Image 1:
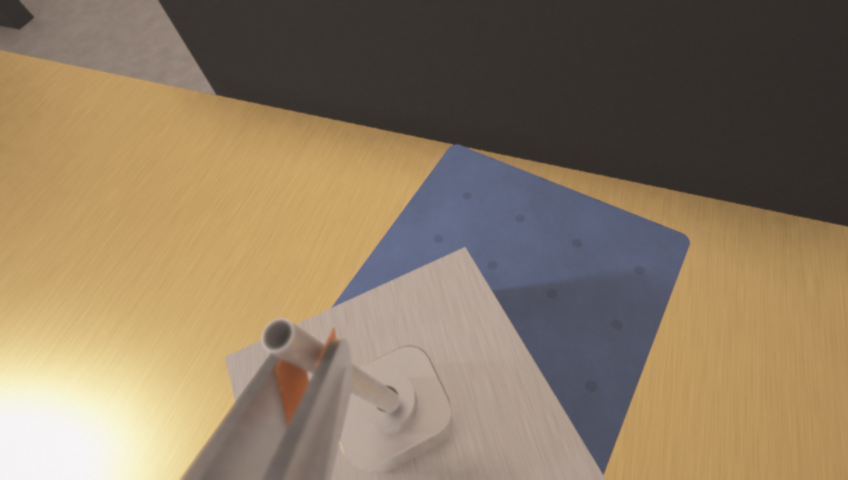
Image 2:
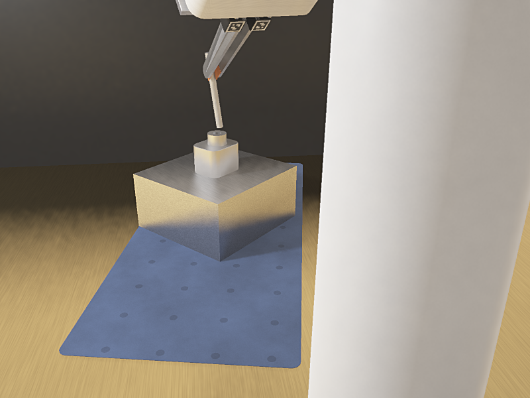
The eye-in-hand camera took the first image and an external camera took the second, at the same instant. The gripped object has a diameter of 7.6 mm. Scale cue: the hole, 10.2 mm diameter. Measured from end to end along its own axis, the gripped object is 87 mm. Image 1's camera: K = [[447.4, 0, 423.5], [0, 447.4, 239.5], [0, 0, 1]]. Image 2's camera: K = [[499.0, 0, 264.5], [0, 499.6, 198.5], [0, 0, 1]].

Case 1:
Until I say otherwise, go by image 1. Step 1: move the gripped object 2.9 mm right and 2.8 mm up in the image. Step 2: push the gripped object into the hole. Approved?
No. That move goes the wrong way. Swing the gripped object's upper end 8 deg right, pivoting on its tip. Shift the gripped object 2.9 mm left and 2.8 mm up in the image. Then guide it straight in.
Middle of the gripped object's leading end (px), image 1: (390, 401)
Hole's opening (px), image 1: (386, 398)
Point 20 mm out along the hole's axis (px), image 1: (377, 387)
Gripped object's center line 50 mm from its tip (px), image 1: (341, 373)
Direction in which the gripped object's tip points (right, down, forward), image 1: [0.21, 0.47, 0.85]
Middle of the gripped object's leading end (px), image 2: (219, 126)
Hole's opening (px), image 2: (216, 133)
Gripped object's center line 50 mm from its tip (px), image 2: (213, 85)
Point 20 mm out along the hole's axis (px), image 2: (216, 116)
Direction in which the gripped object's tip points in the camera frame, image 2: [0.10, 0.87, 0.48]
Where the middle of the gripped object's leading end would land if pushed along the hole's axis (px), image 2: (220, 133)
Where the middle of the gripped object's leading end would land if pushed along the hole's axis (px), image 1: (393, 405)
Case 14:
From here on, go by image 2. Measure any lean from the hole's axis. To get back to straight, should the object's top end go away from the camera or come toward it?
Away
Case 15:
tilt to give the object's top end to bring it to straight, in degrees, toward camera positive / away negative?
-4°
